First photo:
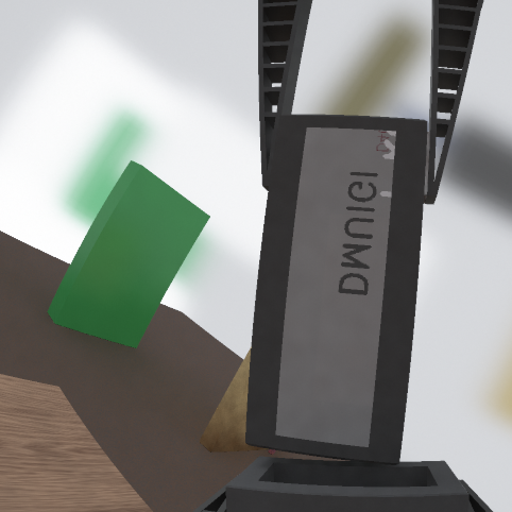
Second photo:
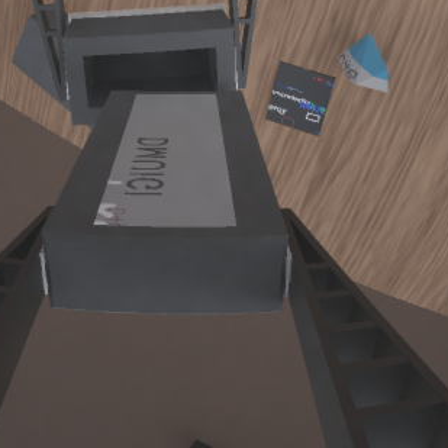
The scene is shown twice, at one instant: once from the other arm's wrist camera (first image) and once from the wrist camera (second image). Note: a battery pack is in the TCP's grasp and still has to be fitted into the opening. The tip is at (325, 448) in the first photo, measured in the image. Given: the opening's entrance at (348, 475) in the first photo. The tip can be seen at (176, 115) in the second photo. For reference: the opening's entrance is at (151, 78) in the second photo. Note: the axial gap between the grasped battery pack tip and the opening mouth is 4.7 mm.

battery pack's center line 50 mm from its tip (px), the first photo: (339, 282)
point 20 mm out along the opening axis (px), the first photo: (349, 404)
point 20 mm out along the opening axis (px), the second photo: (152, 100)
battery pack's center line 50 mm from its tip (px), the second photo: (172, 174)
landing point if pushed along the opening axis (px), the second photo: (175, 110)
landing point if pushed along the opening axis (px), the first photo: (324, 463)
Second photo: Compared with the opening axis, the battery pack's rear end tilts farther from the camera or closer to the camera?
closer
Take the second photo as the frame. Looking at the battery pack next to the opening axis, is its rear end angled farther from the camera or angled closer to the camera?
closer
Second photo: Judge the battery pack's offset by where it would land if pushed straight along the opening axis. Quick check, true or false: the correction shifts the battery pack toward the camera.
True
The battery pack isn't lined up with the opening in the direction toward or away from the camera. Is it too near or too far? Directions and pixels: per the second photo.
Too far
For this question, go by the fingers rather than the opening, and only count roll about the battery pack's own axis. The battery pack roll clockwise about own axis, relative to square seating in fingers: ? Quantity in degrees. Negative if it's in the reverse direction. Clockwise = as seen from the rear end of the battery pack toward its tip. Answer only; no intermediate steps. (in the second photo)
0
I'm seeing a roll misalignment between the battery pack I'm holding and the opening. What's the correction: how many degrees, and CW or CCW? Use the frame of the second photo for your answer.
3° CCW
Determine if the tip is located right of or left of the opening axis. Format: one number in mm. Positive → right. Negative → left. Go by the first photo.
-6.8
